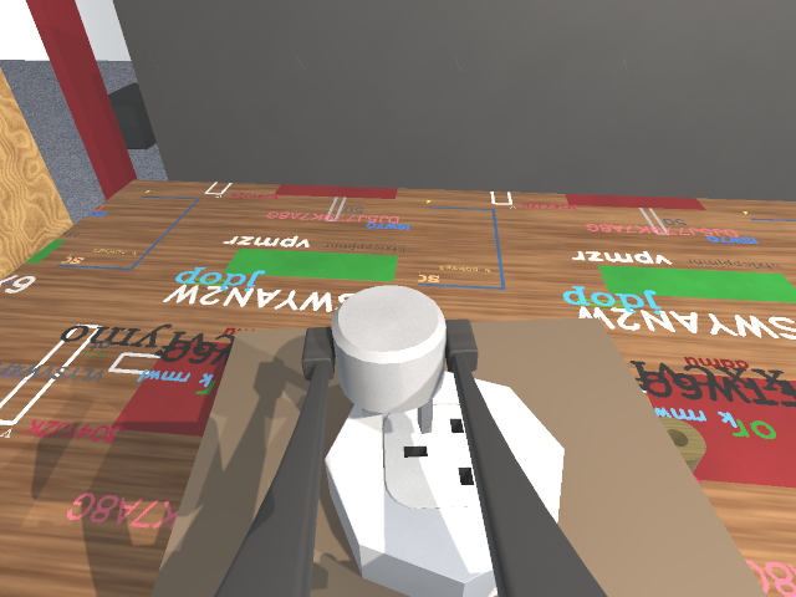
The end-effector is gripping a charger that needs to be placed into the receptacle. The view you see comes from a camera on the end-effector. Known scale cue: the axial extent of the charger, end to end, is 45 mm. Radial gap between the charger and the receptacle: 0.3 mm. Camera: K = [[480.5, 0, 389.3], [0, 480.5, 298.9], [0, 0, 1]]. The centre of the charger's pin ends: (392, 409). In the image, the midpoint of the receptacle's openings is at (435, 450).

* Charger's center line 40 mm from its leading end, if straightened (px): (391, 329)
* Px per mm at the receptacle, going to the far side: 2.3
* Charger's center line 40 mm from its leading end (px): (388, 327)

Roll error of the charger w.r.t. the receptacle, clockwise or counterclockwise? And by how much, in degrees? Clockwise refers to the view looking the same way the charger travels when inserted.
Counterclockwise, 9°

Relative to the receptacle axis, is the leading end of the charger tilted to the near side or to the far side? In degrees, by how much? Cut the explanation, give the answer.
Near side, 1°

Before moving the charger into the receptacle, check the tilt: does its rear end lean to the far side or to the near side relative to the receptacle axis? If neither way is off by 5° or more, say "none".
none

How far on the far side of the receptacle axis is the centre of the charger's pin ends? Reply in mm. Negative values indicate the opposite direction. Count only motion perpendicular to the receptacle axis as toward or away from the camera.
+10.4

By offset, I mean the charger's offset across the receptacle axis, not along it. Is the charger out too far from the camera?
Yes

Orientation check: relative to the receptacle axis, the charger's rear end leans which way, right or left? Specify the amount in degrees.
Left, 2°

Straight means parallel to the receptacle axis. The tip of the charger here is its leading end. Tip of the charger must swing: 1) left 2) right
1
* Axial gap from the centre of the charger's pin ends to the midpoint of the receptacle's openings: 10.1 mm
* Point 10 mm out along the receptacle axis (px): (436, 433)
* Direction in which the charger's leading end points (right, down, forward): [0.04, 0.81, 0.59]
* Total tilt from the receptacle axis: 2°
